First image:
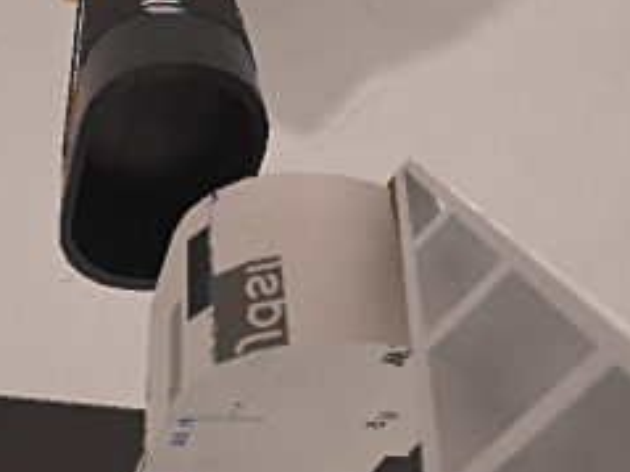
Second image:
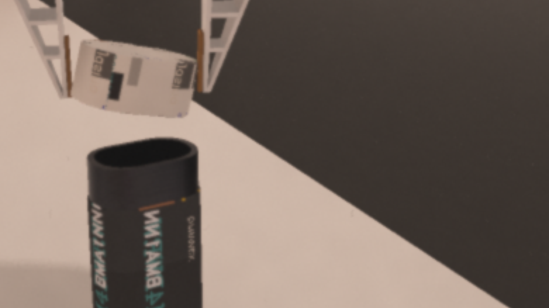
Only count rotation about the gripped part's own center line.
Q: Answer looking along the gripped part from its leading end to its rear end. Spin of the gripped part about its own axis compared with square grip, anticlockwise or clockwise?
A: clockwise
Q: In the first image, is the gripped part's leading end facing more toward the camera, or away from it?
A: away
